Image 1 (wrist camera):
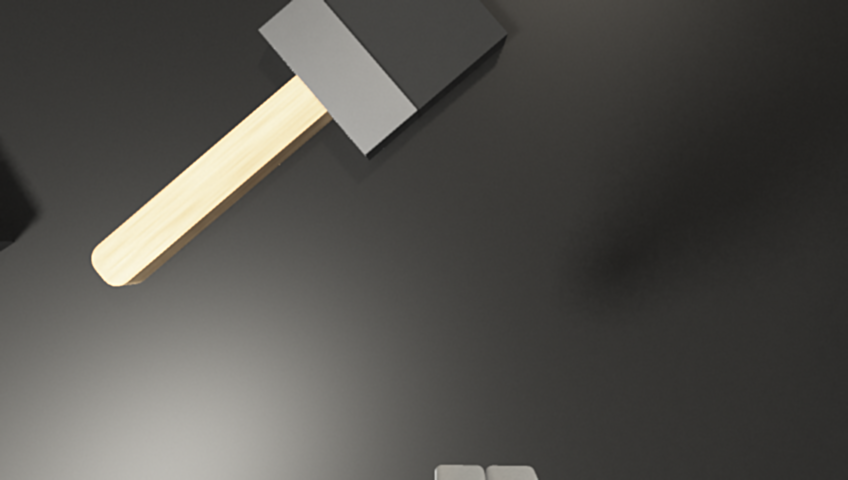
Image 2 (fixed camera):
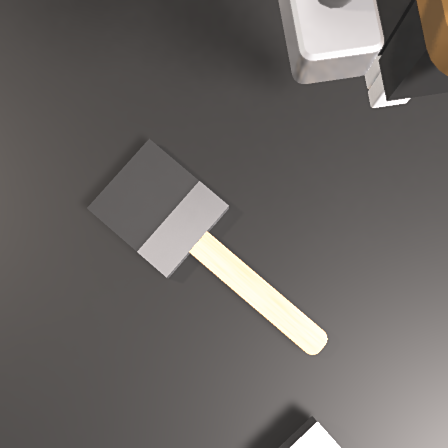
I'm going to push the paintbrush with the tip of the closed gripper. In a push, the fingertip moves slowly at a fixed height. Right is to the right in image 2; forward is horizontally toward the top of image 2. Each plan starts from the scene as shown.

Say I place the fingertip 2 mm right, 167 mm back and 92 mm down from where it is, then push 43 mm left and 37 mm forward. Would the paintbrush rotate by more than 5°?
No

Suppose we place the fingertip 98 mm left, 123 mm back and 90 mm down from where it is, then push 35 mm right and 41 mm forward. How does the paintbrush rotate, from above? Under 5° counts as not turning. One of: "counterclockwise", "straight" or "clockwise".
counterclockwise

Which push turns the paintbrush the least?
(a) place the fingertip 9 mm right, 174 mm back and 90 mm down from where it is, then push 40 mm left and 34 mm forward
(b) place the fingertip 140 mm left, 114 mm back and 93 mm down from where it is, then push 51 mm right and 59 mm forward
(a)

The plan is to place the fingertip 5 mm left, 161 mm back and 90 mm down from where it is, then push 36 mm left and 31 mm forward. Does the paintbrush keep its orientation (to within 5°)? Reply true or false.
true

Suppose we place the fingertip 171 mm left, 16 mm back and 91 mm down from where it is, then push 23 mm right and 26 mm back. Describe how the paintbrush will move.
It slides along with almost no turn.

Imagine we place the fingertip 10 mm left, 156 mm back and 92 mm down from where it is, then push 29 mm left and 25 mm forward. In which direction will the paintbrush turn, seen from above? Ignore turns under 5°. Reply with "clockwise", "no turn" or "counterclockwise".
no turn
